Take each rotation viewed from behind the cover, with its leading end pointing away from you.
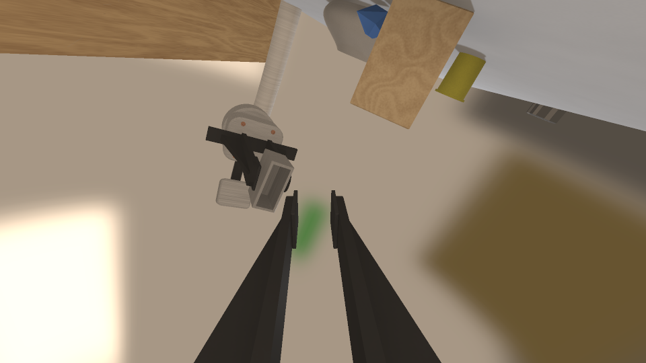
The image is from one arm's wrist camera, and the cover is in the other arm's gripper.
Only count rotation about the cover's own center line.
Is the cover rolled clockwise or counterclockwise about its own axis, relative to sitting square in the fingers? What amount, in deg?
Counterclockwise, 6°

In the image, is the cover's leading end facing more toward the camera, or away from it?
Toward

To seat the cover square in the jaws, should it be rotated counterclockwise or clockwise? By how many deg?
Clockwise, 6°
